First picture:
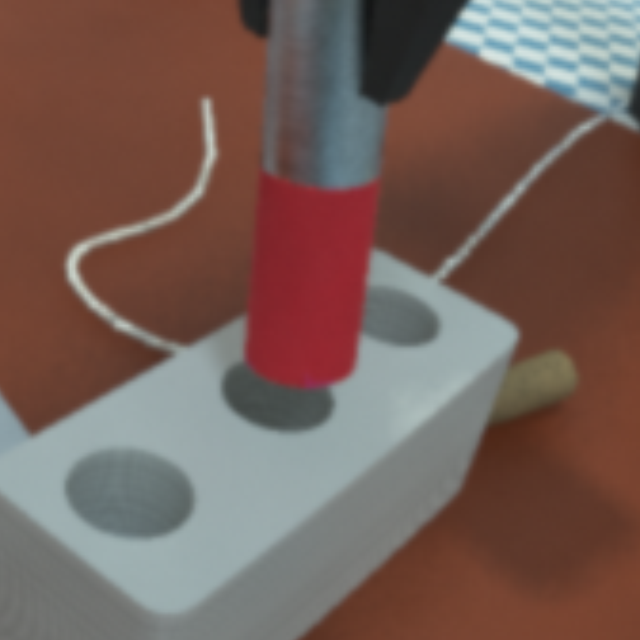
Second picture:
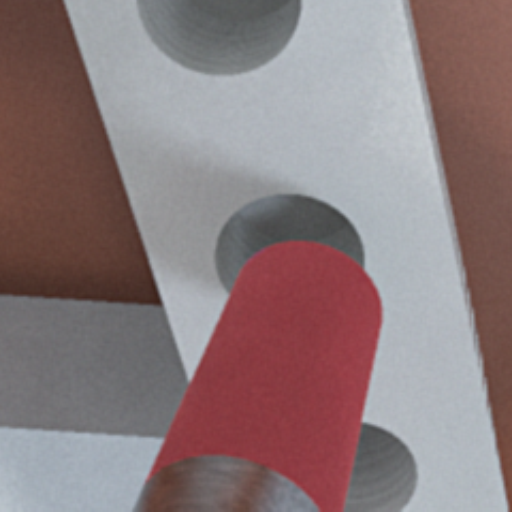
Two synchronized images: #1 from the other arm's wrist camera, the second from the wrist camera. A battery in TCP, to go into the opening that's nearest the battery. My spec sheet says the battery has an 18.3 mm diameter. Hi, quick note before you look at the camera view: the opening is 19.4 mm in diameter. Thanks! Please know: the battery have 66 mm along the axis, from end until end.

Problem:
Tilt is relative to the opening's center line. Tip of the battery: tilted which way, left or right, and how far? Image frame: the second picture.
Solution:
9° to the right

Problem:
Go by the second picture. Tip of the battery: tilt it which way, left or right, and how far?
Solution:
9° to the left

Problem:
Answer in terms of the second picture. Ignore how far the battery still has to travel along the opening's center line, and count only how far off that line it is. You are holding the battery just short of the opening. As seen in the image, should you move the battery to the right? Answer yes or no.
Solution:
No

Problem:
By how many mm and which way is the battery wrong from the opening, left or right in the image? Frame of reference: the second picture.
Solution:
2.8 mm right
